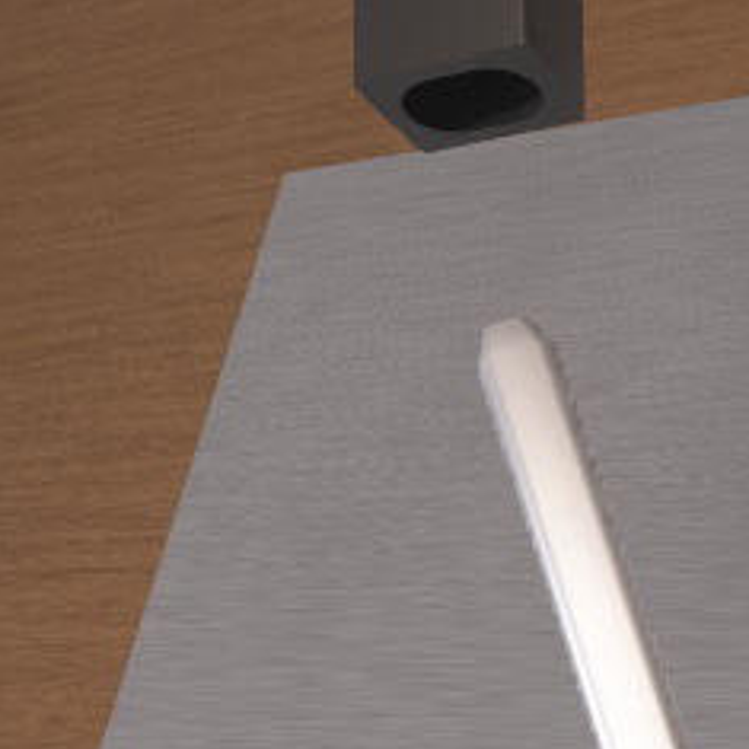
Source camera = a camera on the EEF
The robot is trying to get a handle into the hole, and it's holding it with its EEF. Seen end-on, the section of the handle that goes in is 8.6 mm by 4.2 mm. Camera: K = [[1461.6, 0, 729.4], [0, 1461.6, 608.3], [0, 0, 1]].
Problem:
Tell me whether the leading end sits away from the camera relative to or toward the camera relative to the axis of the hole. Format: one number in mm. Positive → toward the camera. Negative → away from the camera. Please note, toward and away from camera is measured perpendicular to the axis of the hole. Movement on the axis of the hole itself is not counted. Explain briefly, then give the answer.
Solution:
Leading end at (507, 326), hole at (472, 101)
Gap along the axis ≈ 19.1 mm
Pushed straight in, it lands at (504, 158)
Its miss has a component of 55.2 px away from the camera
Scale that way ≈ 5.08 px/mm
Offset = 55.2 / 5.08 = 10.9 mm
=> -10.9
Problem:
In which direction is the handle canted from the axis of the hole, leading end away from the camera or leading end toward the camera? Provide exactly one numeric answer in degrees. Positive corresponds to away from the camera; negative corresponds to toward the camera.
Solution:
8
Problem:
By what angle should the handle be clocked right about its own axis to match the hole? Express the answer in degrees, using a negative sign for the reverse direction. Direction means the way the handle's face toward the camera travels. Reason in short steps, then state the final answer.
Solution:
Across its leading end, its midline runs from (483, 333) to (530, 319)
Matched to the hole, that would run from (485, 336) to (528, 315)
So it's rolled about 18° right
=> -18
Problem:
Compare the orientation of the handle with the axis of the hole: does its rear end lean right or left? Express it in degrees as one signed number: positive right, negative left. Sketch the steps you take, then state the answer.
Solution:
Leading end at (507, 326)
30 mm back along its center line: (591, 586)
If it were straight, that would be at (511, 608)
The difference has a component of 79.0 px right
At about 10.17 px/mm, that's 79.0 / 10.17 = 7.8 mm
Its rear end leans asin(7.8 / 30) = 15° that way, so its leading end points left
=> 15
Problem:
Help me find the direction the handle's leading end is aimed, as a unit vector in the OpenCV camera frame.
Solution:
[-0.32, -0.91, 0.28]
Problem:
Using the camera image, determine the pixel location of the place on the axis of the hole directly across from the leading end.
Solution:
(474, 281)
